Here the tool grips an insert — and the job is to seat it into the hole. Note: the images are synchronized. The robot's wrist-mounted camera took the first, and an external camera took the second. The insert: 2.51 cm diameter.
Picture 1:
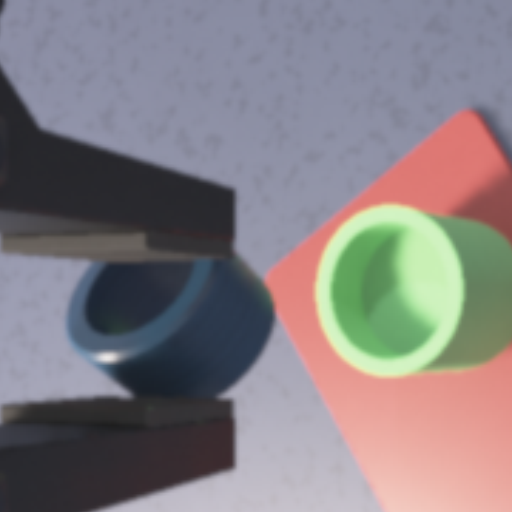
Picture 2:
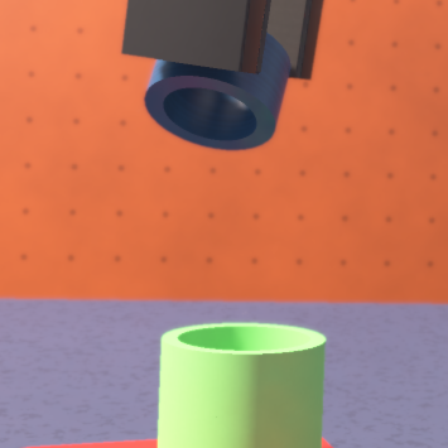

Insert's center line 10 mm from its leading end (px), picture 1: (160, 301)
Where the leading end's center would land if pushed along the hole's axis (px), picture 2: (201, 343)
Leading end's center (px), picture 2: (210, 114)
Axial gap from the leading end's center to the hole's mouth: 42.7 mm
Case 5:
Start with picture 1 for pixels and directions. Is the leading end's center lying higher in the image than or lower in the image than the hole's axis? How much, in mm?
Lower, 8.7 mm
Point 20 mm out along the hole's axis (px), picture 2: (248, 233)
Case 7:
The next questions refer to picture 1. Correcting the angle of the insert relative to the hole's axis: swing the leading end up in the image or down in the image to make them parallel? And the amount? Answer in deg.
Up, 33 degrees
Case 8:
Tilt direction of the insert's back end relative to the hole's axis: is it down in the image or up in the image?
Up
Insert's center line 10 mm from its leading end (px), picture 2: (222, 71)
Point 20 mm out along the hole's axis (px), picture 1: (322, 286)
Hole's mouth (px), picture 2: (244, 337)
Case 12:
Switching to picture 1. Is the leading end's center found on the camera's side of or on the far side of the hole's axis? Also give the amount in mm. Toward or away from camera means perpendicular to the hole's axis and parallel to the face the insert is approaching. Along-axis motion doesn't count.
Far side, 5.0 mm
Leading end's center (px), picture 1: (202, 339)
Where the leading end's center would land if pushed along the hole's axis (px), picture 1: (363, 337)
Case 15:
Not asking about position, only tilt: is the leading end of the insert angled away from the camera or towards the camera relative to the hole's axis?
Towards
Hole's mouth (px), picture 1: (387, 290)
